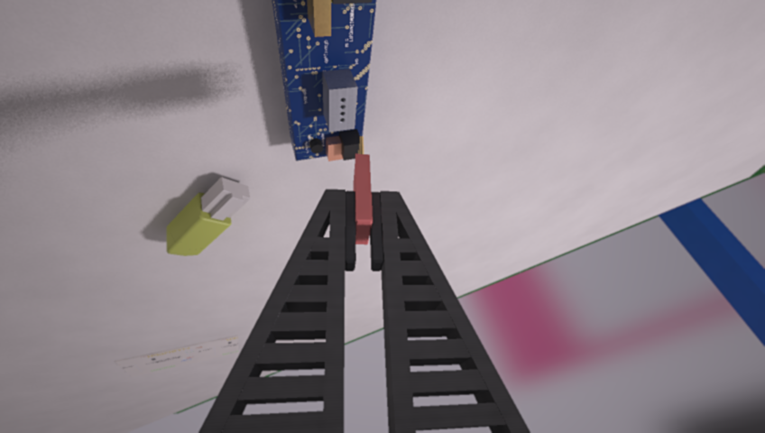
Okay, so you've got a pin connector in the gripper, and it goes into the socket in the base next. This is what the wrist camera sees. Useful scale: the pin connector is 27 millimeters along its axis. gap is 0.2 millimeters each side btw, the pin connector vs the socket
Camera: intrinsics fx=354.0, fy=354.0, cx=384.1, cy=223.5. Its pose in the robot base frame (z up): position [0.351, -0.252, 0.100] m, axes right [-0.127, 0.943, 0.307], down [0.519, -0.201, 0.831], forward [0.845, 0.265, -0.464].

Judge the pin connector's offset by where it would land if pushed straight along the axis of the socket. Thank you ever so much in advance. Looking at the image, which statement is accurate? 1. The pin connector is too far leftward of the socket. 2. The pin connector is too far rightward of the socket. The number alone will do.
2
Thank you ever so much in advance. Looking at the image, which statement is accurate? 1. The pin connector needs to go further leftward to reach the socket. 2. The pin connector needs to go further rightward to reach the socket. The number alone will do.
1
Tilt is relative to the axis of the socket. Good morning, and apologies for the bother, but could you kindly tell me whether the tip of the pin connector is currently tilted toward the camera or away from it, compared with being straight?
Away
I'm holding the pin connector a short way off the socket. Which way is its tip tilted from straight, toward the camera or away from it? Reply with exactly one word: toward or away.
away
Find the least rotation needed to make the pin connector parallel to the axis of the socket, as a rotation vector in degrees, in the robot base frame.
[-15, 1, 0]
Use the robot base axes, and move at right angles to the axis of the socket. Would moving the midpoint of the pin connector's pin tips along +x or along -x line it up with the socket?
+x
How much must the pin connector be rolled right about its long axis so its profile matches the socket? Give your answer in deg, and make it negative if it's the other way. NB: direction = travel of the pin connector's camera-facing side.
0
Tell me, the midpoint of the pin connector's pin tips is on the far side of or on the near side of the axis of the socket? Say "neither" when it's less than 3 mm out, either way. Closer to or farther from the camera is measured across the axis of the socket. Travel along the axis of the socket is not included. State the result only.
neither
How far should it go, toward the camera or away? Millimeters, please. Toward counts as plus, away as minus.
-1.9 mm
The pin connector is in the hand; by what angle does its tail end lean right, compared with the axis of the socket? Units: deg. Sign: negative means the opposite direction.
-14
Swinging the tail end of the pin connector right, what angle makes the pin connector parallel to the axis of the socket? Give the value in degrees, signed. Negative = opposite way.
+14
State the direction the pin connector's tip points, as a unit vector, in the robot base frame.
[0.01, 0.26, -0.97]
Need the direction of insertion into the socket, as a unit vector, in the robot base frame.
[0.00, 0.00, -1.00]
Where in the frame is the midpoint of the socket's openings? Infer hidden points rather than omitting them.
[342, 110]
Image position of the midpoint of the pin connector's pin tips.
[360, 147]
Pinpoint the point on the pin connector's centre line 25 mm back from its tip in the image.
[362, 225]
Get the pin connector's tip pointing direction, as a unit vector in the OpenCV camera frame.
[-0.05, -0.85, 0.53]
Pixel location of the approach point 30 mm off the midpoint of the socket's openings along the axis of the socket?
[371, 189]
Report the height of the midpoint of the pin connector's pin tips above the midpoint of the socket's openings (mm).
17.3 mm
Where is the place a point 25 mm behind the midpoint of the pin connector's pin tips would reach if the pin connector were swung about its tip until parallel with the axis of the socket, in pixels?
[389, 223]
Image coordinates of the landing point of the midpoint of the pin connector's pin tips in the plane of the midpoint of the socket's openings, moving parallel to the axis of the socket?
[344, 104]
